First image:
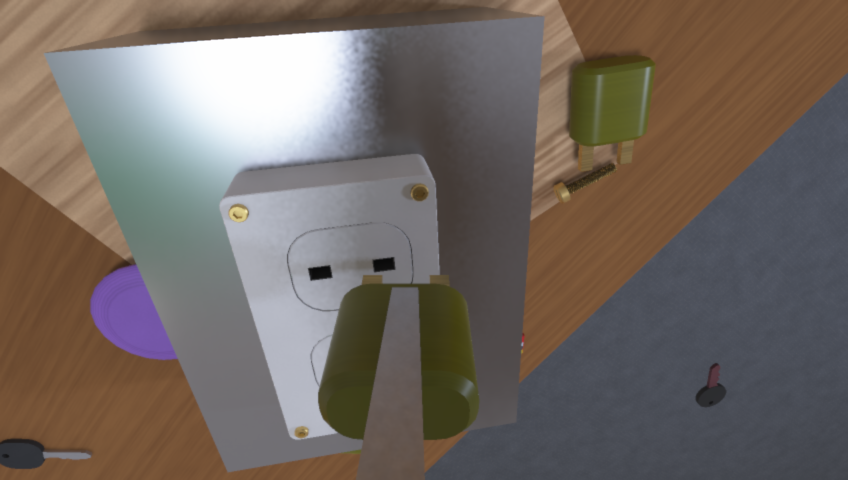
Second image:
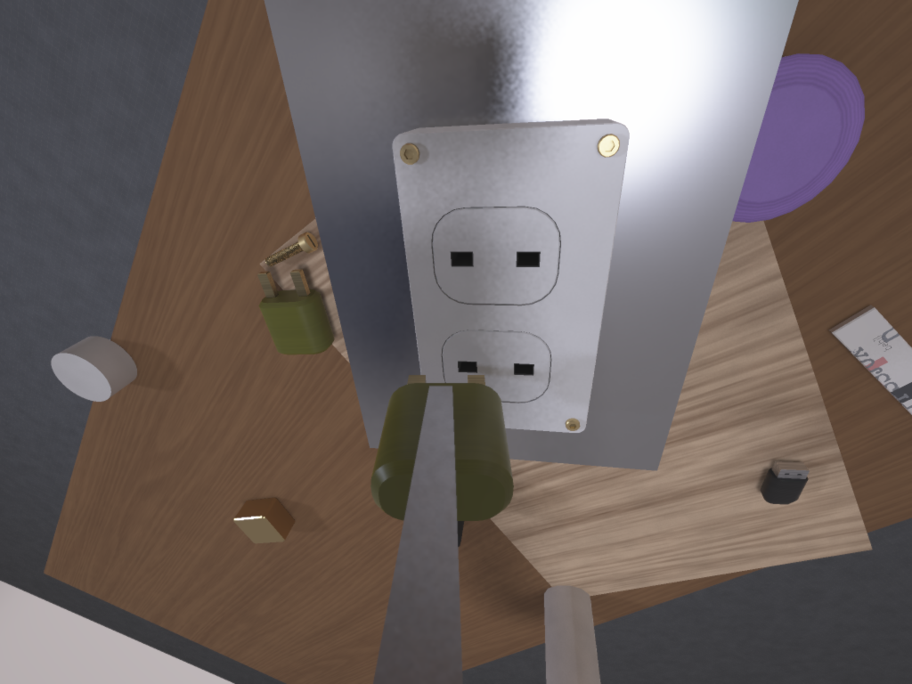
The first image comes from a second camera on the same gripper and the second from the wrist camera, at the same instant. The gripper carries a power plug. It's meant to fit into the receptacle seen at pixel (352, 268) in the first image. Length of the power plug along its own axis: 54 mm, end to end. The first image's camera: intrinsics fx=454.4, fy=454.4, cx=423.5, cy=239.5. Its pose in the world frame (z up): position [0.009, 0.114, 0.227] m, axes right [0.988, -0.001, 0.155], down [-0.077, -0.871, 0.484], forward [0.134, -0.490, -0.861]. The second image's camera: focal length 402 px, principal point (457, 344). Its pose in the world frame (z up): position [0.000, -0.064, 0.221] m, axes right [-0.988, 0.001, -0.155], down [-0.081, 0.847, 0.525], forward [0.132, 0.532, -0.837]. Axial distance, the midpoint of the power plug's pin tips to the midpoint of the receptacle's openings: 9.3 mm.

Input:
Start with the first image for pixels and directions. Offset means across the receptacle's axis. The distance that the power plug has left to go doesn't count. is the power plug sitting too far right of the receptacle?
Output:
yes

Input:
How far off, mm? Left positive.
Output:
-17.6 mm

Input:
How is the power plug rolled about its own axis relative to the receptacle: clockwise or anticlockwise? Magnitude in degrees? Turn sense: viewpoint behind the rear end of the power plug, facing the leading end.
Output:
clockwise, 3.0 degrees

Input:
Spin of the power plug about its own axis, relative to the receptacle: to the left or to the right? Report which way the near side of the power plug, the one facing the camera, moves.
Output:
right

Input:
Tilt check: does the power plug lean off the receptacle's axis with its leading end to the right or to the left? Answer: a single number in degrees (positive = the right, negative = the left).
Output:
9.0

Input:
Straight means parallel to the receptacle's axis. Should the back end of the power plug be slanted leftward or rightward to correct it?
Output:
It should be slanted rightward.

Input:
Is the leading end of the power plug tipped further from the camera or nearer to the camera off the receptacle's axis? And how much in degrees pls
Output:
nearer, 0.9 degrees
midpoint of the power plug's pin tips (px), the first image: (406, 278)
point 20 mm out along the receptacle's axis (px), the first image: (353, 303)
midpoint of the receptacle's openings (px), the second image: (495, 368)
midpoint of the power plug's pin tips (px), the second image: (446, 378)
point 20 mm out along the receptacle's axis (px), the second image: (491, 401)
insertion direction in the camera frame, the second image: [0.15, -0.53, 0.84]
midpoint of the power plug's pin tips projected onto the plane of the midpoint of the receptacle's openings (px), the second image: (450, 364)
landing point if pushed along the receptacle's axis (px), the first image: (402, 264)
